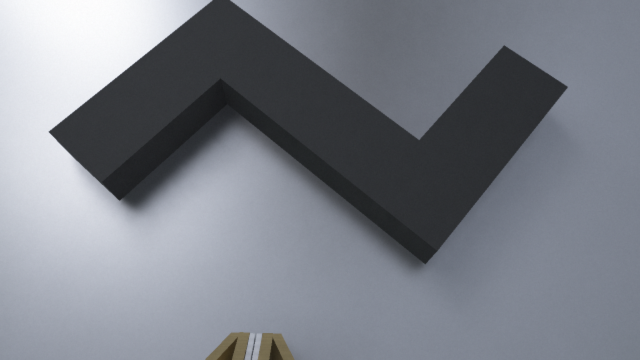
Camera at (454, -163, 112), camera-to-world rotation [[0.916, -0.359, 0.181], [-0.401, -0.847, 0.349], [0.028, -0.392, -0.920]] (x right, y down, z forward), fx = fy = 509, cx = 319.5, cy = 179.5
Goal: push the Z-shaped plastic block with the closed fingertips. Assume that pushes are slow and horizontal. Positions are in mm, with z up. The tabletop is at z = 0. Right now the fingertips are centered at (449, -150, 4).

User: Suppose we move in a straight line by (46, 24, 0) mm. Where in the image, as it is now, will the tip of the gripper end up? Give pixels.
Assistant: (404, 162)

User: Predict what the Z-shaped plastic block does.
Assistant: It slides, and turns counterclockwise by about 20° (seen from above).
